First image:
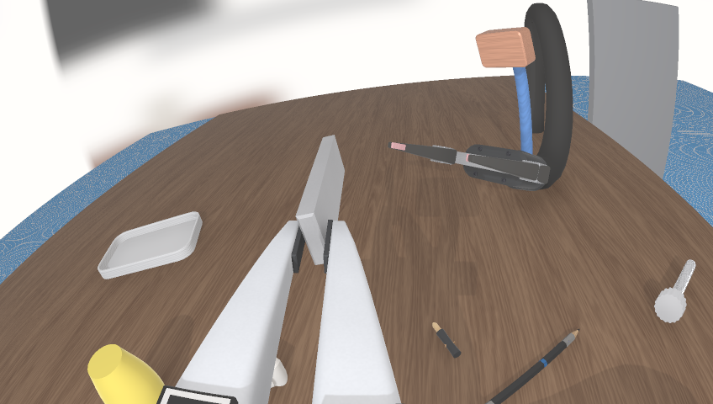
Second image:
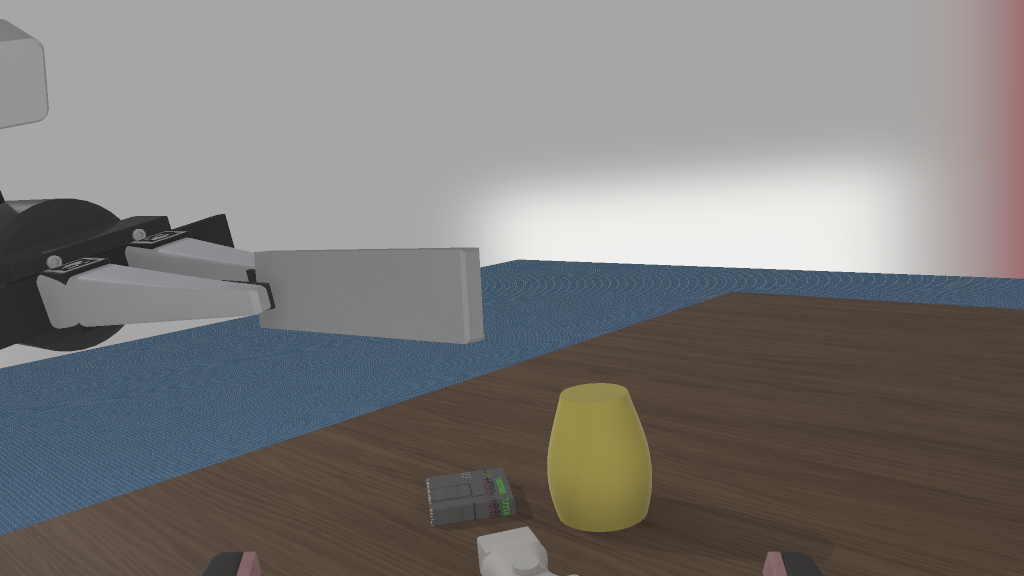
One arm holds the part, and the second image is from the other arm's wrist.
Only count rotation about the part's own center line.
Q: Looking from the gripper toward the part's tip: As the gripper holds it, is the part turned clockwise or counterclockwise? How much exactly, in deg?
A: counterclockwise, 13.9°
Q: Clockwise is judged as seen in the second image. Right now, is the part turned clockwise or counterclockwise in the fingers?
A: clockwise
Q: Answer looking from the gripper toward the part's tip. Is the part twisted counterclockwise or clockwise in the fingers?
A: counterclockwise
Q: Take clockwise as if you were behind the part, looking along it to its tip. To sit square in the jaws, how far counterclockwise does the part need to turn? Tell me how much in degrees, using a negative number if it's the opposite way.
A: -13.9
